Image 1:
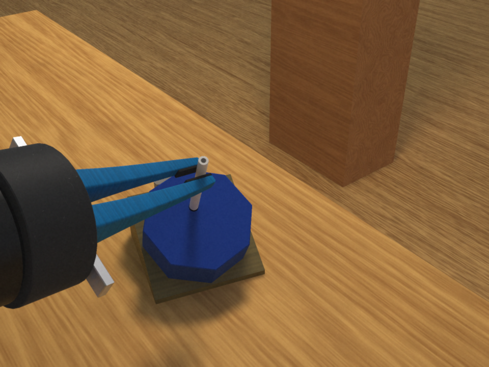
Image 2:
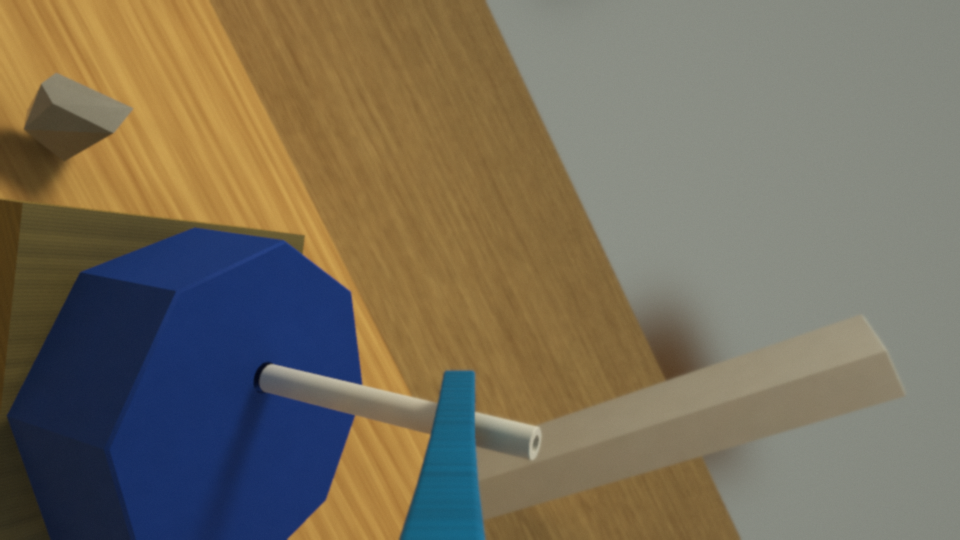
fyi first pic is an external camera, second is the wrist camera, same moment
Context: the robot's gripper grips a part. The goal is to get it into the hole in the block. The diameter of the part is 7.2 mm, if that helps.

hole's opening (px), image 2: (265, 377)
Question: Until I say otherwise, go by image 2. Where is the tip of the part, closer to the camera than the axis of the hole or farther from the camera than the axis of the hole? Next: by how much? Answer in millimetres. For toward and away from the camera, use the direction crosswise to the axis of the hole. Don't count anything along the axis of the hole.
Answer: closer, 0.1 mm
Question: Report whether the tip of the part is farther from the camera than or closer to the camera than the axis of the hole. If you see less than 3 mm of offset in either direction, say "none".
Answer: none
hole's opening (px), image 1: (193, 207)
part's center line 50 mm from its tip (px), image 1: (200, 176)
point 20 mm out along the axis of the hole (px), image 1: (196, 196)
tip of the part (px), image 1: (193, 206)
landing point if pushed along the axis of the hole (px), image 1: (193, 206)
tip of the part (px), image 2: (269, 378)
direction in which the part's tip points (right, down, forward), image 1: [-0.17, 0.45, 0.88]
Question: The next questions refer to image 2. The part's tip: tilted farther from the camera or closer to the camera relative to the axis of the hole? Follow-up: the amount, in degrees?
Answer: 0°
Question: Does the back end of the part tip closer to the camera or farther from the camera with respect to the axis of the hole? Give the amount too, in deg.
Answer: 0°
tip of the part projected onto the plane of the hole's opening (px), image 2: (265, 377)
